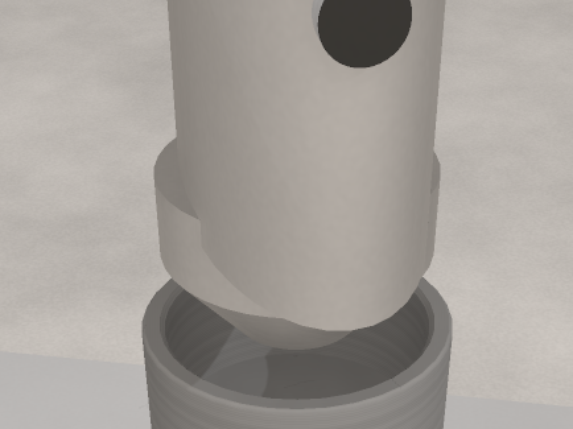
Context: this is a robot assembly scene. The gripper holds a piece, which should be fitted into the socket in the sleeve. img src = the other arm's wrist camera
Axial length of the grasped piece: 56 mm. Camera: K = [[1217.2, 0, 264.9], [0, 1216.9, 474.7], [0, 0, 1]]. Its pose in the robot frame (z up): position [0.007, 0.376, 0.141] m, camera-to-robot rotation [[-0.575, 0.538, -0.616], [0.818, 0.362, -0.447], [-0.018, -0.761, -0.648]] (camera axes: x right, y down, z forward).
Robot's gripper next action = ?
It's lined up and straight, so slide it straight in.
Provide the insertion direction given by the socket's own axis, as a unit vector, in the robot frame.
[0.00, 0.00, -1.00]
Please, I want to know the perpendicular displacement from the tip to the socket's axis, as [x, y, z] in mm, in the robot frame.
[0.1, 0.1, 0.0]
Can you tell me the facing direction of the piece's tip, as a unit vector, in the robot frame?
[0.00, 0.00, -1.00]
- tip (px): (296, 315)
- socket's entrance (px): (296, 317)
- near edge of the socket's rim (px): (296, 396)
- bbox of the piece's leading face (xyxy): [236, 283, 356, 349]
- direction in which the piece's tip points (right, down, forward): [0.02, 0.76, 0.65]
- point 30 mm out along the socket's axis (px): (296, 60)
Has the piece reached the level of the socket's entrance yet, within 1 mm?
yes
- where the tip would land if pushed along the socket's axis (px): (296, 316)
